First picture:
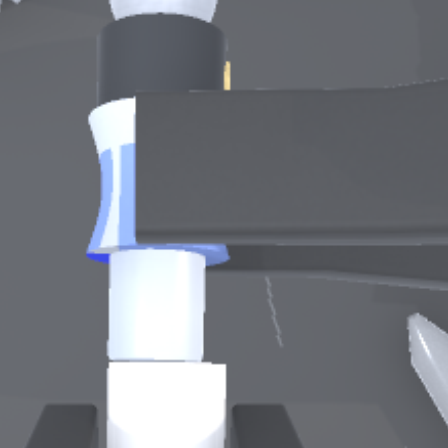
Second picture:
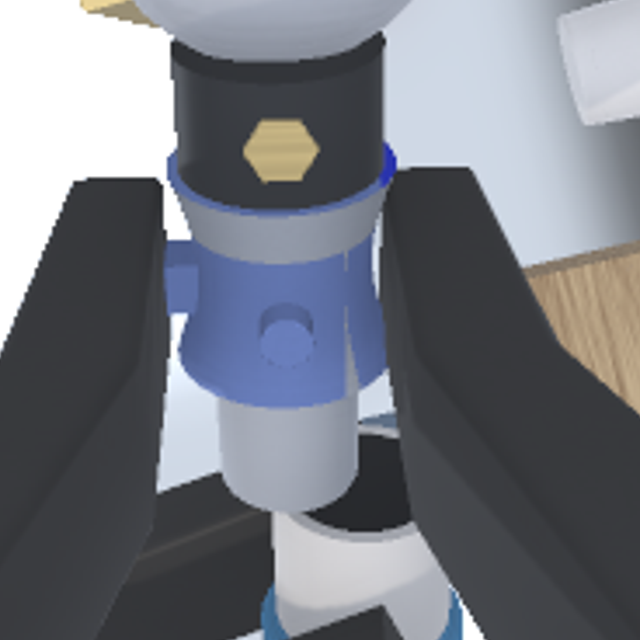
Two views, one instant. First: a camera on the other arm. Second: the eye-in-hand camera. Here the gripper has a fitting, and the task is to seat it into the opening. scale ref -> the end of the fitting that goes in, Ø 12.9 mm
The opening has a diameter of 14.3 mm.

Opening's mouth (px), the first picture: (167, 363)
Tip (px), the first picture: (155, 361)
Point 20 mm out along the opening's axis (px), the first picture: (170, 224)
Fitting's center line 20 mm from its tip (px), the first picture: (158, 213)
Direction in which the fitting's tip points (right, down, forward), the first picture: [-0.02, 1.00, 0.03]
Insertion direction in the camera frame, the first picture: [-0.02, 1.00, 0.03]
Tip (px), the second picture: (289, 469)
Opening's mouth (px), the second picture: (362, 480)
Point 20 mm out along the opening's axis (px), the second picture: (362, 296)
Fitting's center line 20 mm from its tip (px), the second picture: (284, 287)
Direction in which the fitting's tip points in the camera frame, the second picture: [0.04, 0.89, 0.46]
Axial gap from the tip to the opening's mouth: 0.2 mm
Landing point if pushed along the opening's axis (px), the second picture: (289, 470)
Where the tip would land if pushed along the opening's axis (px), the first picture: (155, 362)

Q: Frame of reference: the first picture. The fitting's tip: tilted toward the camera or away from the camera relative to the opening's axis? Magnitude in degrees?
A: 0.0°

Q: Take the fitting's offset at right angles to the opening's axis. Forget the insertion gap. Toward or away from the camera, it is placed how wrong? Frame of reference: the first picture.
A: Too much toward the camera
